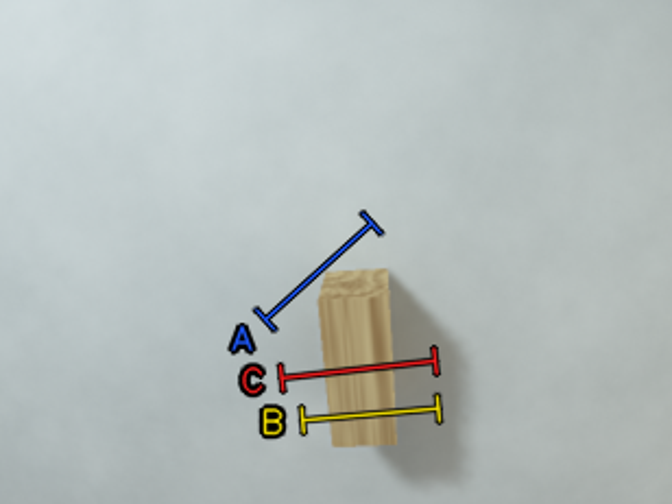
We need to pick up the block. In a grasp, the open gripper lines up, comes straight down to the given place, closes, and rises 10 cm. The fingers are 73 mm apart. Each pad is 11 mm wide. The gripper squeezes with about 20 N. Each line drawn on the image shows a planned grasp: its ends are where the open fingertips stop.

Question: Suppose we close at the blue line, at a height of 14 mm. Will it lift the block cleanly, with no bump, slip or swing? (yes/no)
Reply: no
